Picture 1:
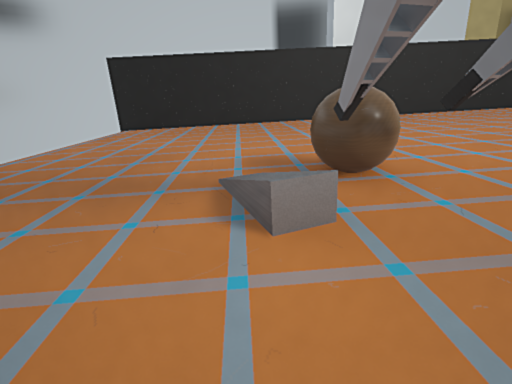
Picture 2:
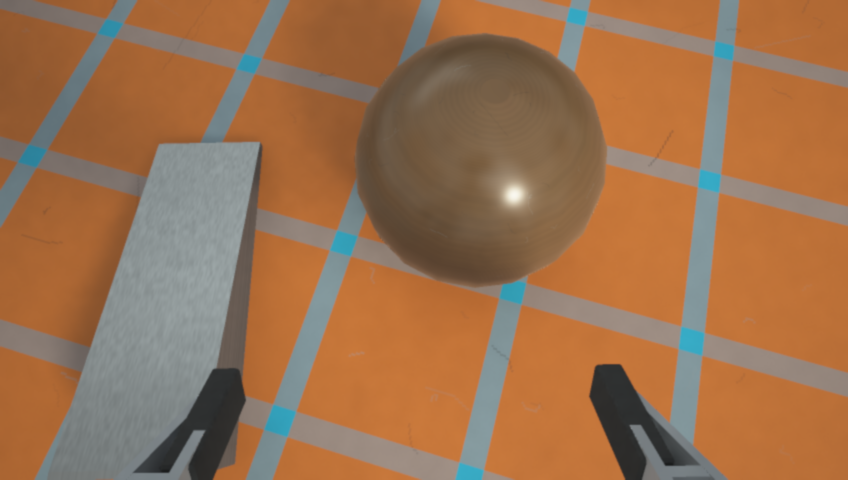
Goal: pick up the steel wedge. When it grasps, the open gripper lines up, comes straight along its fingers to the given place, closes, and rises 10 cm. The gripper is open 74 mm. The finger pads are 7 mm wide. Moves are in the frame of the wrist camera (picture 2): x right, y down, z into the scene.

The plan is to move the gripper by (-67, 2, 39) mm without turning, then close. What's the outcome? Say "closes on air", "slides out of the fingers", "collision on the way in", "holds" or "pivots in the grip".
holds
